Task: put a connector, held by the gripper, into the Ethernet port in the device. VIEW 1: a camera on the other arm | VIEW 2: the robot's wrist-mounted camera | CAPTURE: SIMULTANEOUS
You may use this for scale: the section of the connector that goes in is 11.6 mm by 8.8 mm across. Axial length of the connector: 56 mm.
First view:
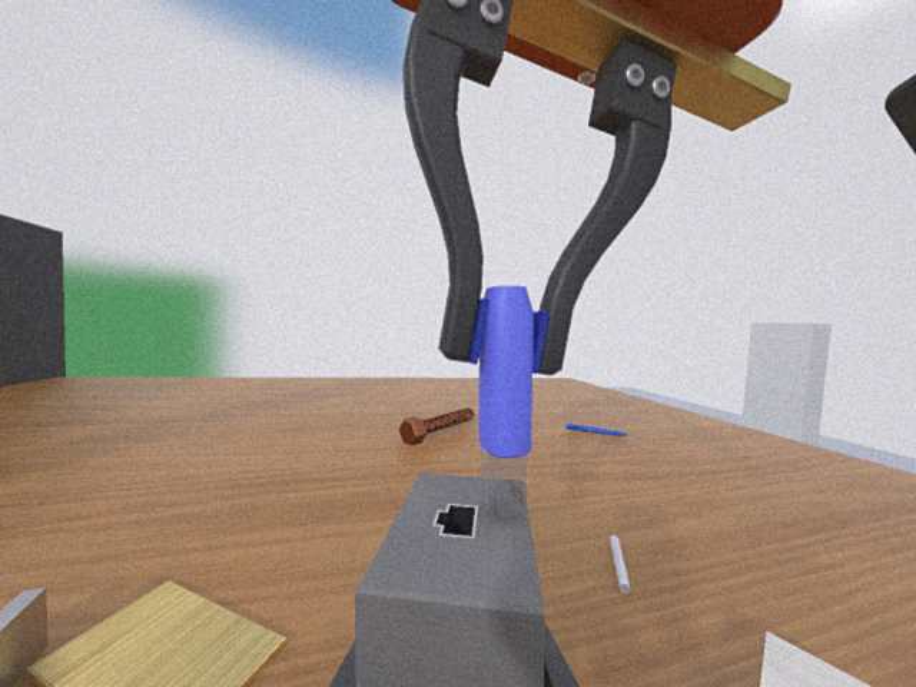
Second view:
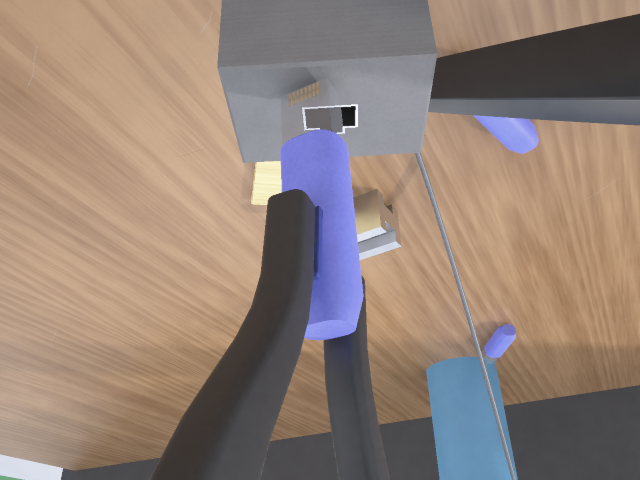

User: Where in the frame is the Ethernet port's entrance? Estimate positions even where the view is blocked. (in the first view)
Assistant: [459, 519]

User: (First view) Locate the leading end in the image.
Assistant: [504, 502]

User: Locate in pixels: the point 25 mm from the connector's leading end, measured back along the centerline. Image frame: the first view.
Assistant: [504, 408]

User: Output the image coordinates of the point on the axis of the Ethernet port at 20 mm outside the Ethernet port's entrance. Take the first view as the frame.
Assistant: [460, 442]

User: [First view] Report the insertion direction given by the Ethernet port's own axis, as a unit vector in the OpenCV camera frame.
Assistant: [0.00, 1.00, 0.05]

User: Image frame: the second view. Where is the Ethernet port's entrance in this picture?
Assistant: [330, 117]

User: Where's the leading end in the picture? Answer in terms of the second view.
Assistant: [310, 95]

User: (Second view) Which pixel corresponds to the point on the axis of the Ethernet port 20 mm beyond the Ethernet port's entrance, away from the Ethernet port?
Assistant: [334, 185]

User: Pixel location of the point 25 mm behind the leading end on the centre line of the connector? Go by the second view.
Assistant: [316, 187]

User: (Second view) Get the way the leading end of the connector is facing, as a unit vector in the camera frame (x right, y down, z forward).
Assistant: [-0.06, -0.87, 0.49]

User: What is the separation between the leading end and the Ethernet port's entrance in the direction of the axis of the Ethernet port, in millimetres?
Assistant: 2.9 mm

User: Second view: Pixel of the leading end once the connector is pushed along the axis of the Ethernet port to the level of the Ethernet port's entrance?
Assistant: [309, 85]

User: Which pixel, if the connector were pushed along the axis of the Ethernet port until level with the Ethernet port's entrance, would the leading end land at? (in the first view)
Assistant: [503, 513]

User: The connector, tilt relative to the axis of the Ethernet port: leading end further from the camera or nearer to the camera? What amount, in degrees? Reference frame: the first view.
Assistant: Further, 1°

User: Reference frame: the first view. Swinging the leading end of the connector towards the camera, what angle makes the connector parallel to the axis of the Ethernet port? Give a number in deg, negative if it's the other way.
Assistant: +1

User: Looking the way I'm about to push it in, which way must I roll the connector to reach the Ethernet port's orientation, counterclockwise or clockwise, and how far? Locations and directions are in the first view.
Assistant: Clockwise, 24°.

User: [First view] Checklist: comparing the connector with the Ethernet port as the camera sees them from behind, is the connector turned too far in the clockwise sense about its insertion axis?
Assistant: No

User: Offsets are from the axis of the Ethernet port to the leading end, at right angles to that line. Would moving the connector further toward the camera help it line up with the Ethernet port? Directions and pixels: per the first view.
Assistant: Yes

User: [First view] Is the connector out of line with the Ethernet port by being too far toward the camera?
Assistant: No
